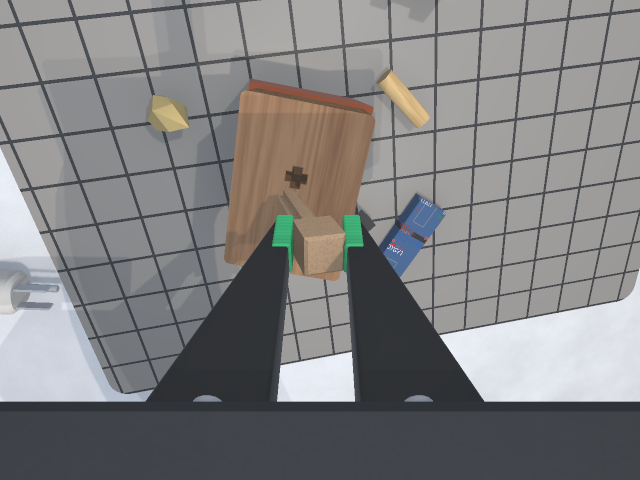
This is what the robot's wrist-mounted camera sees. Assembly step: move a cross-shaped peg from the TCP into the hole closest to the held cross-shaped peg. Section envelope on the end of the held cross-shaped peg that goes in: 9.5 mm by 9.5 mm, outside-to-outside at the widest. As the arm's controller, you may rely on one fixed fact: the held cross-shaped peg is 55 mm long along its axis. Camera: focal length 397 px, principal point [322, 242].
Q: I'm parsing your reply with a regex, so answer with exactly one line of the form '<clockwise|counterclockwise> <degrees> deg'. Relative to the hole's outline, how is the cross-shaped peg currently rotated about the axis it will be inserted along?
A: counterclockwise 11 deg
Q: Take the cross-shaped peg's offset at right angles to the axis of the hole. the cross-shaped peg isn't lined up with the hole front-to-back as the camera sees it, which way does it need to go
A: forward, toward the camera
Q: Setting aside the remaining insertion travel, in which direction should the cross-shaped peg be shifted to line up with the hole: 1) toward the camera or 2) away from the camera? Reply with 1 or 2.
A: 1
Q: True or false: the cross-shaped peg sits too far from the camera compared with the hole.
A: True
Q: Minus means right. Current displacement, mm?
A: 1 mm
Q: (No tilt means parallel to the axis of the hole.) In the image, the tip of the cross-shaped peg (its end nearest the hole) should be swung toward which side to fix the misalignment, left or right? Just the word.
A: right
